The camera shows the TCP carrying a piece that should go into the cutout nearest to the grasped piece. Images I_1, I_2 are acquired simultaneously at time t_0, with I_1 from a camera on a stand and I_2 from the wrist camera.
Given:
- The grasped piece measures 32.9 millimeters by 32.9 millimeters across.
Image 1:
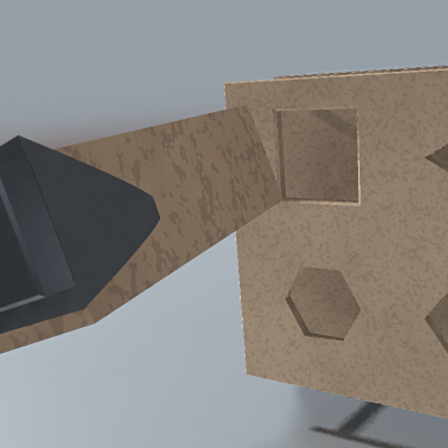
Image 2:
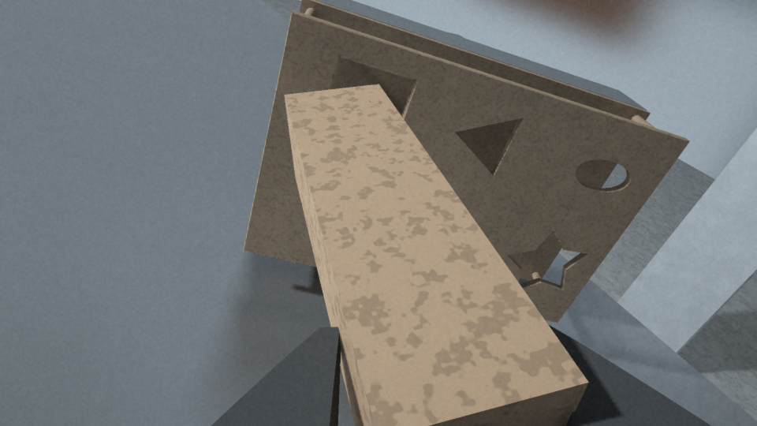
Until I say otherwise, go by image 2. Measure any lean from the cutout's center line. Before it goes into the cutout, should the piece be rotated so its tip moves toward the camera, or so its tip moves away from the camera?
It should be rotated so its tip moves away from the camera.
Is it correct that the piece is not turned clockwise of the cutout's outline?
Yes
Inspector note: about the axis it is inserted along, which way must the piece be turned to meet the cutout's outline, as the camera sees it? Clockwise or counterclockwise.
clockwise
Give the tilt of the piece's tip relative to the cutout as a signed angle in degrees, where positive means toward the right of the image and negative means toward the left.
-15°
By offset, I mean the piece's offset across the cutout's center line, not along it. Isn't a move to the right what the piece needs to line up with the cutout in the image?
Yes
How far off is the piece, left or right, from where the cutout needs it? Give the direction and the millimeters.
11.8 mm left
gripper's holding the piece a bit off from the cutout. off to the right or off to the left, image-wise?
to the left
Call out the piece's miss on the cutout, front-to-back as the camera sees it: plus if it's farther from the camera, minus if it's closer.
-3.9 mm
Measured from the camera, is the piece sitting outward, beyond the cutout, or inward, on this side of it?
Inward
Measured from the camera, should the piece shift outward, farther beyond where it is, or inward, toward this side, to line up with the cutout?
Outward
